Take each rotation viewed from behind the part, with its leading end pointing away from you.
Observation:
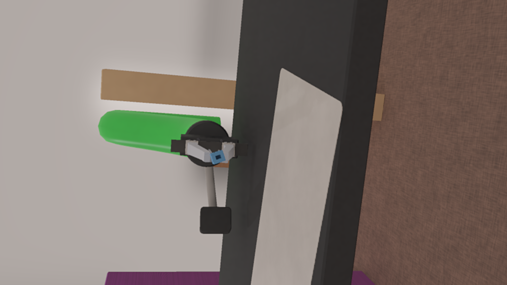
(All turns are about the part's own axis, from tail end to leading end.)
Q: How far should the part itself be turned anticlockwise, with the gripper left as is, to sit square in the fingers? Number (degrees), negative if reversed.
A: 21.2

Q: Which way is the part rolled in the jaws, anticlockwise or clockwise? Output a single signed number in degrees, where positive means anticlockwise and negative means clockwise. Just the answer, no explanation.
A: -21.2
